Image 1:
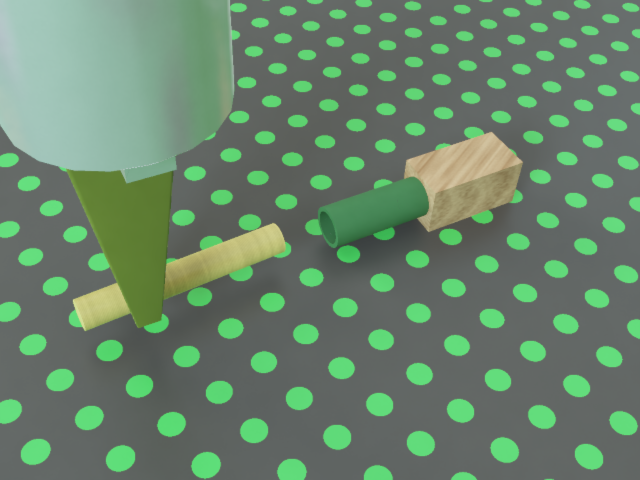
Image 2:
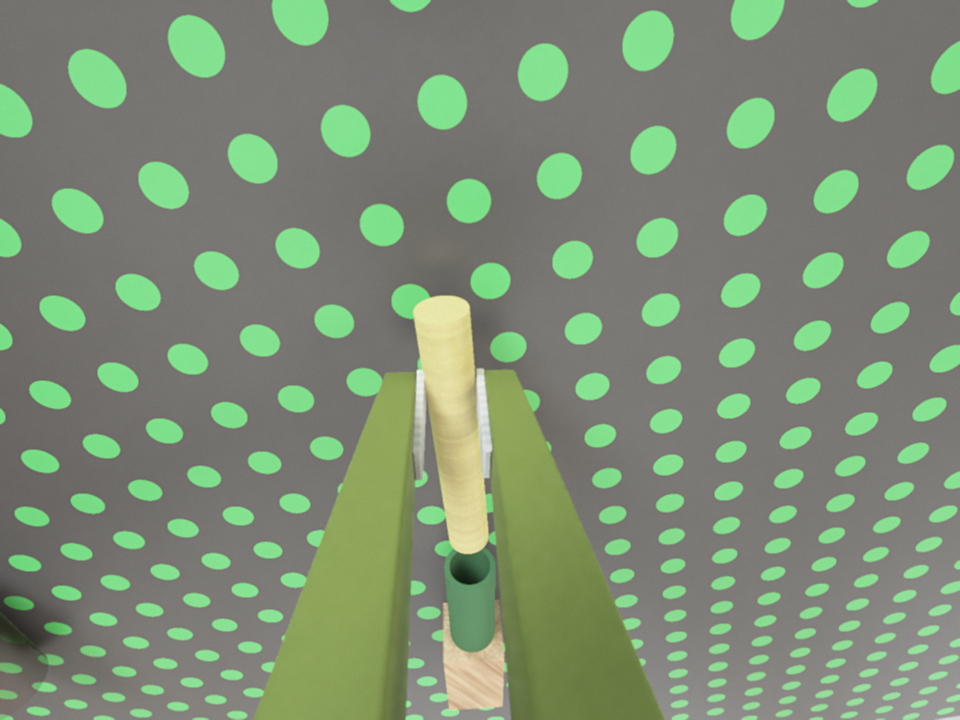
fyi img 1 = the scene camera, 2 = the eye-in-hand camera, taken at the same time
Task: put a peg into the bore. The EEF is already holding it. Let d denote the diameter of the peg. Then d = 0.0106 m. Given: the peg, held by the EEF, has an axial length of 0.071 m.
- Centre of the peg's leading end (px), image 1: (278, 237)
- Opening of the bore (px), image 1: (327, 227)
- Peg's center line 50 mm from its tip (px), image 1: (141, 291)
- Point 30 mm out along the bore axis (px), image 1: (250, 254)
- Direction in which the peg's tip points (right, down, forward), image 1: [0.86, -0.34, 0.37]
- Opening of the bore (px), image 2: (469, 565)
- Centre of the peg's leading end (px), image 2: (468, 536)
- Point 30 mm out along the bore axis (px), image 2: (467, 500)
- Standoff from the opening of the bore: 19 mm
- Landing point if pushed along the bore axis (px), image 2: (470, 576)
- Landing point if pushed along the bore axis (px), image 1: (327, 220)
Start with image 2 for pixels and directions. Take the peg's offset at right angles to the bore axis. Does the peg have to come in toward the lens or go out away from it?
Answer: out
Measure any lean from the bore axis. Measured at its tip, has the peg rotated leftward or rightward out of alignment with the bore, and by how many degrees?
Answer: Rightward, 3°
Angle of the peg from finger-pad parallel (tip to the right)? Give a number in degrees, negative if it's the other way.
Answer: +4
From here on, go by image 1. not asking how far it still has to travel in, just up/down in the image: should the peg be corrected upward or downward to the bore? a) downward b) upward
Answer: a
